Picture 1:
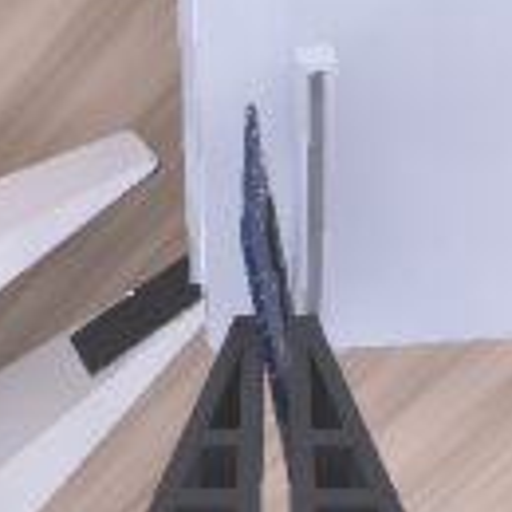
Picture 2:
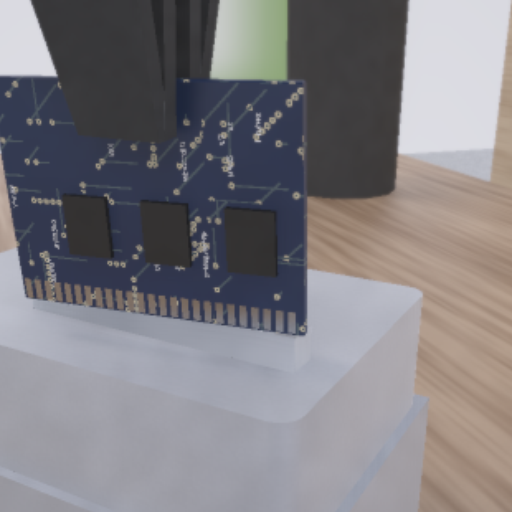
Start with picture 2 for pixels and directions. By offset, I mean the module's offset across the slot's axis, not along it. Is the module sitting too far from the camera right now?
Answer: No
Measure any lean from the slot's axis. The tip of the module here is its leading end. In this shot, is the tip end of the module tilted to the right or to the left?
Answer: It's tilted to the right.
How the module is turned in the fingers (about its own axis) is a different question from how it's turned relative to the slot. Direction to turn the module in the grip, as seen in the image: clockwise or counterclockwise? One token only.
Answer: clockwise
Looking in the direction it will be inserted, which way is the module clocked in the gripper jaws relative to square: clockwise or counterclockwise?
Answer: Counterclockwise
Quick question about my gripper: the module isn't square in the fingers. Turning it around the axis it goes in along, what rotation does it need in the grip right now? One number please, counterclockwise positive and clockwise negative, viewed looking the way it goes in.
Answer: -9°
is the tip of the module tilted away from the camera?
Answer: yes
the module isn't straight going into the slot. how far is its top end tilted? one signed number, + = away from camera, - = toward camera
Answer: -5°
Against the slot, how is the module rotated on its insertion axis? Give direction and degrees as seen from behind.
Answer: Anticlockwise 9°
